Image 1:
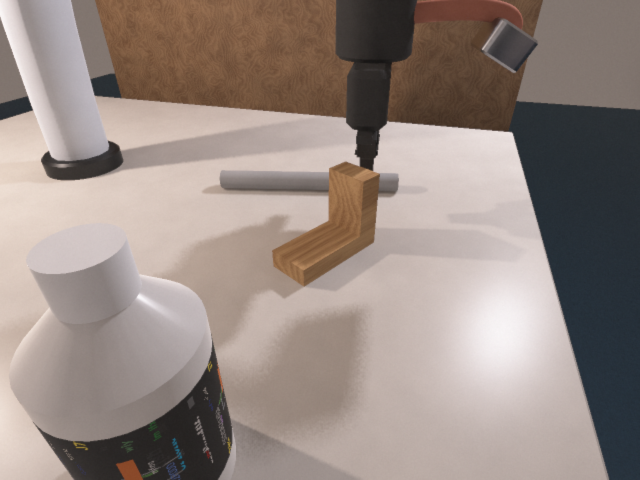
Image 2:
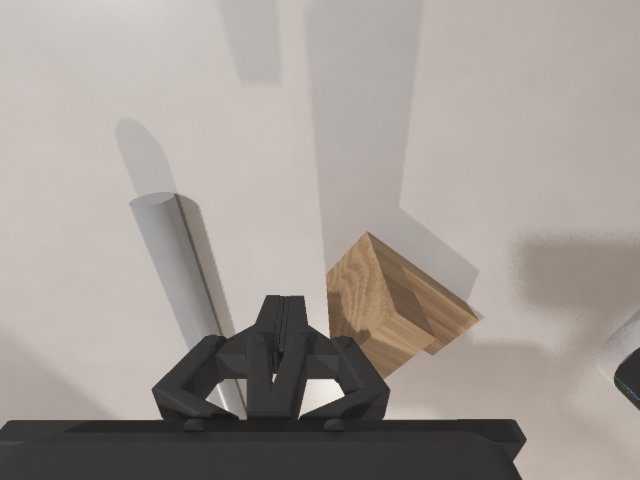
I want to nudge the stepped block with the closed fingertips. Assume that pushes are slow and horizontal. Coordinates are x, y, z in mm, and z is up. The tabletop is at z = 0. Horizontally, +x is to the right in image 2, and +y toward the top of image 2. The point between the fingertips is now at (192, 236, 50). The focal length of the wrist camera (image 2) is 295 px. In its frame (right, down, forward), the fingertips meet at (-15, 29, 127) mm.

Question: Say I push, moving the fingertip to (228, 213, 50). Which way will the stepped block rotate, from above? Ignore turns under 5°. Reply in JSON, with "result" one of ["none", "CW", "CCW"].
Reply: {"result": "CCW"}
